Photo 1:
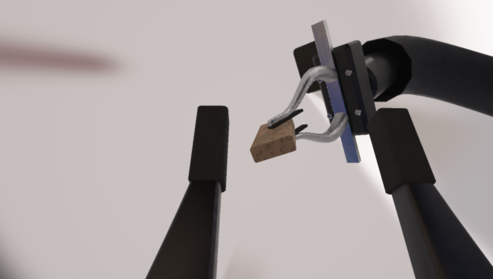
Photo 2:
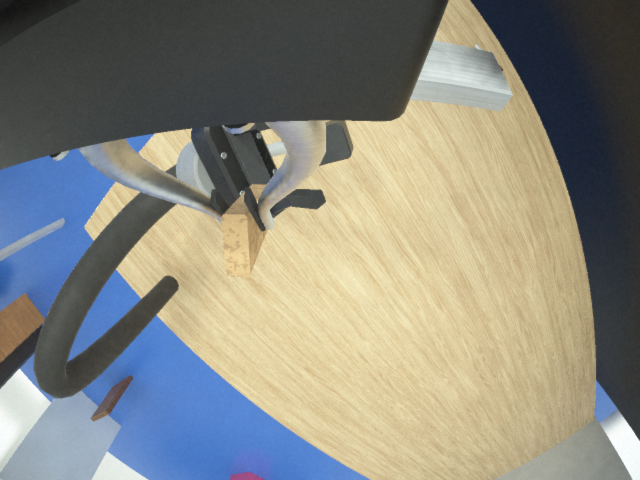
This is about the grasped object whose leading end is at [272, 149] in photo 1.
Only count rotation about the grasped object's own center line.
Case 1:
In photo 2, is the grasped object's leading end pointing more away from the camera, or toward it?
away
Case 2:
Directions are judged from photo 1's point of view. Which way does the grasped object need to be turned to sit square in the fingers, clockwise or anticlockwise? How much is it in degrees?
2.5 deg clockwise
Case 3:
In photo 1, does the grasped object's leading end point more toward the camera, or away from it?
toward
